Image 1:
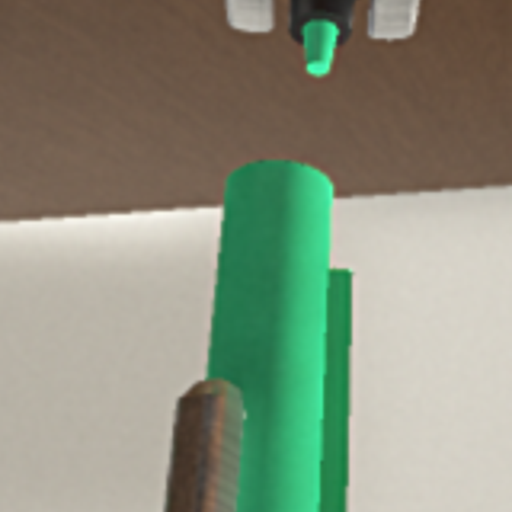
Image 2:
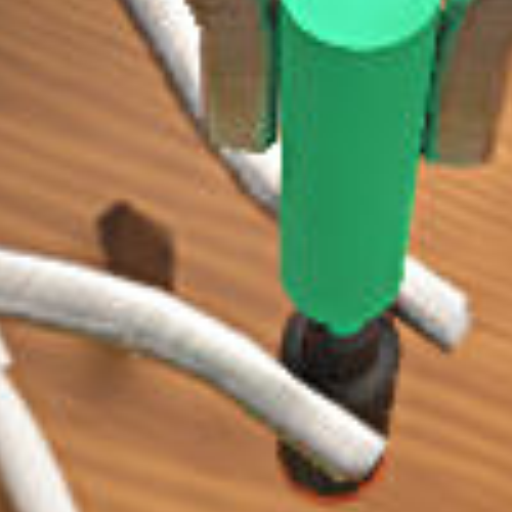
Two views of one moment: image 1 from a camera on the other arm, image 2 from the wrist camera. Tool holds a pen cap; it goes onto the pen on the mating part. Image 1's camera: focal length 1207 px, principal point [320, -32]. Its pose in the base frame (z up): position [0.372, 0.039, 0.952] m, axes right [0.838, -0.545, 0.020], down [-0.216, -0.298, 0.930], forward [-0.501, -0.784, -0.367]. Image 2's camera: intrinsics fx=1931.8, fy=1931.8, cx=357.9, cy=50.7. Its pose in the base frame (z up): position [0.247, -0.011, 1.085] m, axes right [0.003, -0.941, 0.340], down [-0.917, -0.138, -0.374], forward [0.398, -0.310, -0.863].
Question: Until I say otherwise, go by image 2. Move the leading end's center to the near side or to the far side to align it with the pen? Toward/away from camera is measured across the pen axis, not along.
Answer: Far side
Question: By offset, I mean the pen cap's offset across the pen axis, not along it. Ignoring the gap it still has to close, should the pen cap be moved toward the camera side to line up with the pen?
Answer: No
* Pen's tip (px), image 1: [317, 68]
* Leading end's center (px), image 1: [279, 186]
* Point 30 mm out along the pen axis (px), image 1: [303, 320]
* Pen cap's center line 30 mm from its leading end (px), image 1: [258, 477]
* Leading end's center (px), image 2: [341, 267]
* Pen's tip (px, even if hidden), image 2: [345, 295]
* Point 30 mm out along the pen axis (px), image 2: [357, 155]
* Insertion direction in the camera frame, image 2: [-0.04, 0.50, 0.86]
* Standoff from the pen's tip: 14.6 mm
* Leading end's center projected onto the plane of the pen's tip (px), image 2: [336, 329]
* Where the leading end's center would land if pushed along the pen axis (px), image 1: [287, 73]
